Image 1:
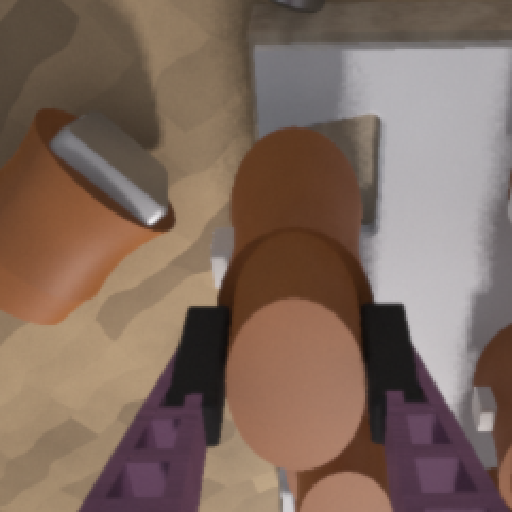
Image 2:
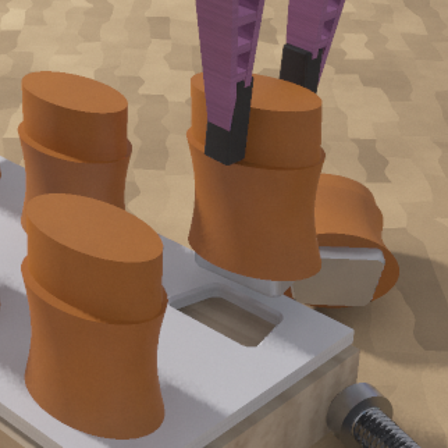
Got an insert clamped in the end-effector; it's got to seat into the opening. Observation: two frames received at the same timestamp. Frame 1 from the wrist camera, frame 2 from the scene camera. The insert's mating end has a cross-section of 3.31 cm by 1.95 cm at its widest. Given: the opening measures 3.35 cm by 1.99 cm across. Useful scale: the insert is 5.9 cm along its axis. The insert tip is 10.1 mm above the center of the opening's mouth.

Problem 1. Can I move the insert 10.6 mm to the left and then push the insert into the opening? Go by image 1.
No. That move goes the wrong way. Tilt the insert's back end 3° toward the viewer, pivoting on its tip. Move the insert 10.6 mm to the right. Then guide it straight in.
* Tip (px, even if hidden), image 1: (296, 200)
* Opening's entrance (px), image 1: (339, 178)
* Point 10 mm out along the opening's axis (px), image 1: (341, 199)
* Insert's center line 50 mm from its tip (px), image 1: (296, 355)
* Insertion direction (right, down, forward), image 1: [-0.01, -0.59, 0.80]
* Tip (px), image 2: (252, 270)
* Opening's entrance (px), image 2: (228, 311)
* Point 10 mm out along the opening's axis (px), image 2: (230, 283)
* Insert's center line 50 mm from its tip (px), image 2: (254, 119)
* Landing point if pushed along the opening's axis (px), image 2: (251, 297)
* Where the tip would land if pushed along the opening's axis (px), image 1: (296, 179)
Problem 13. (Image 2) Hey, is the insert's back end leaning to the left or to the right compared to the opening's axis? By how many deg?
Left, 3°
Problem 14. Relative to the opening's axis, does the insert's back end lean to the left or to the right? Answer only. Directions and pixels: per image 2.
Left
